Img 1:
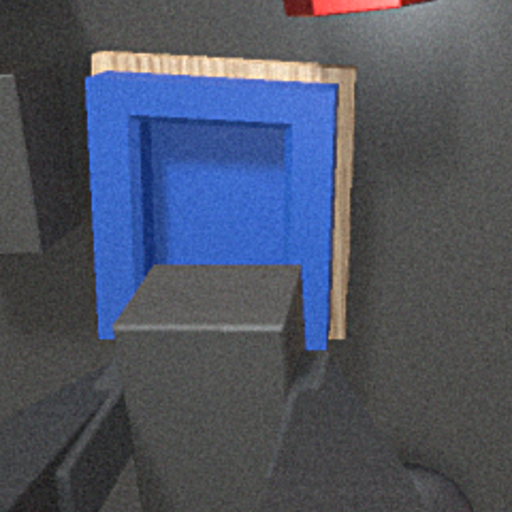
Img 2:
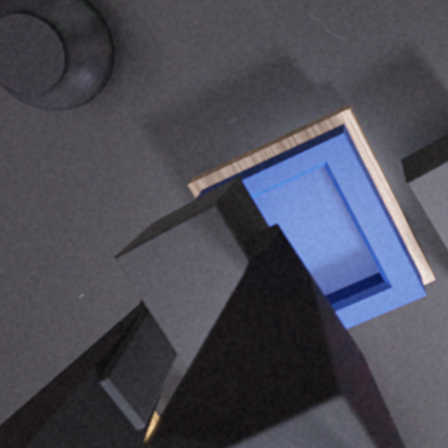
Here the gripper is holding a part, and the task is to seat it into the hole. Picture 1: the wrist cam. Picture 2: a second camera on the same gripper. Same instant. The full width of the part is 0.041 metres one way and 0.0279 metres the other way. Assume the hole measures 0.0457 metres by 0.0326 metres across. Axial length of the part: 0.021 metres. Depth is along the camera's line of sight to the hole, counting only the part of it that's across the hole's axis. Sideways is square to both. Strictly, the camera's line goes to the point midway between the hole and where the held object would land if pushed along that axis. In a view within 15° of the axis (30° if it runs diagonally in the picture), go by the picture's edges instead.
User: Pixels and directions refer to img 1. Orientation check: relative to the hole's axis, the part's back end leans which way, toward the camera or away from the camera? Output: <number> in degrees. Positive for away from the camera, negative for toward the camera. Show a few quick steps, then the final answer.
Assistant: Leading end at (237, 354)
20 mm back along its center line: (211, 424)
If it were straight, that would be at (210, 415)
The difference has a component of 8.4 px away from the camera
At about 5.09 px/mm, that's 8.4 / 5.09 = 1.7 mm
Its back end leans asin(1.7 / 20) = 5° that way, so its leading end points toward the camera
Answer: +5
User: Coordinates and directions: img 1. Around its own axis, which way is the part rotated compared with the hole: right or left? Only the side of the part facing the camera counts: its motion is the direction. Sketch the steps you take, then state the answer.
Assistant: Across its leading end, its midline runs from (169, 354) to (304, 354)
Matched to the hole, that would run from (169, 351) to (304, 358)
So it's rolled about 3° left
Answer: Left
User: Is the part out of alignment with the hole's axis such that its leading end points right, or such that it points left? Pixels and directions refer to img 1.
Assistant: Left
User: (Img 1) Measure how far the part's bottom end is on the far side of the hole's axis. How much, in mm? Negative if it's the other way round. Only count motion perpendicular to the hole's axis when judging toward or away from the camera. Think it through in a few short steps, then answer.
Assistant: Img 1: leading end at (237, 354), hole at (211, 224)
Img 2: leading end at (235, 262), hole at (310, 248)
Let g be the gap along the axis, d the offset away from img 1's camera, and s the offset to the right in img 1
s ≈ 18.4 mm
In img 1 it looks 17.7 mm out along the axis: 0.42 g + 0.9 d - 0.12 s = 17.7
In img 2 it looks 6.8 mm out along the axis: 0.5 g - 0.86 d + 0.12 s = 6.8
Solving: g = 26.2 mm, d = 9.9 mm
Answer: +9.9
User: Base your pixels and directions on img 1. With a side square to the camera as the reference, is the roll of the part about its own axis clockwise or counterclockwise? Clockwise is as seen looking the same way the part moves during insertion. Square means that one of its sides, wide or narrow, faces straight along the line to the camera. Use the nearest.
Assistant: Counterclockwise
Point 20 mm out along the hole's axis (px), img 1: (184, 259)
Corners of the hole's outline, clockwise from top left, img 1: (136, 123), (283, 131), (280, 319), (142, 312)
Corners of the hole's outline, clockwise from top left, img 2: (232, 210), (323, 168), (385, 285), (298, 322)
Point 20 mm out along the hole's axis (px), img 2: (304, 283)
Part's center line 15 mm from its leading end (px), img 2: (218, 290)
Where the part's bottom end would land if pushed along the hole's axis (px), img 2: (253, 219)
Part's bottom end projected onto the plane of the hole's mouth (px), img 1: (262, 296)
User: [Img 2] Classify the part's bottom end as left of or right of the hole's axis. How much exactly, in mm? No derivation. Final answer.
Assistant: Left, 20.3 mm
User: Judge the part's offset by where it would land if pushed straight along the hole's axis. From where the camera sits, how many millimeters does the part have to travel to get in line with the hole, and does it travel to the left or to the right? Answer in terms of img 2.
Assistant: 20.3 mm, to the right
